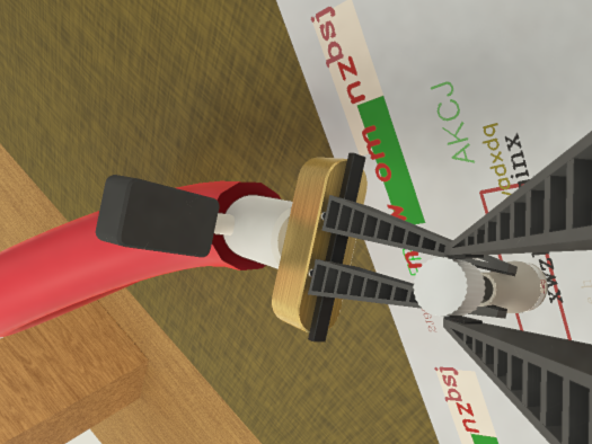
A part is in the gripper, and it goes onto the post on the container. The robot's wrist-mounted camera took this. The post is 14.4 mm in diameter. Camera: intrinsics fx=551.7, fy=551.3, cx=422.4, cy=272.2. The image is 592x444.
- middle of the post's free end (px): x=479, y=289
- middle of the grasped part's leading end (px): x=459, y=288
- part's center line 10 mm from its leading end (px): x=448, y=287
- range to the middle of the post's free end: 23.1 cm
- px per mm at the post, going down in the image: 2.4
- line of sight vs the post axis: 21°
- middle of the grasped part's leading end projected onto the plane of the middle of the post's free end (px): x=476, y=287

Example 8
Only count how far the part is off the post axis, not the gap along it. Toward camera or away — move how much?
1.4 mm toward the camera.

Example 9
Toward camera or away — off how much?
1.4 mm away from the camera.

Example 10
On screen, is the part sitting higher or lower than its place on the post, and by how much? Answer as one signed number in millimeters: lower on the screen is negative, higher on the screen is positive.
+0.8 mm

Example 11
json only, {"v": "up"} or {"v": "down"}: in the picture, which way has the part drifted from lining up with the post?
{"v": "up"}

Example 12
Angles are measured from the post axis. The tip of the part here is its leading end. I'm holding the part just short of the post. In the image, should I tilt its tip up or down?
Up
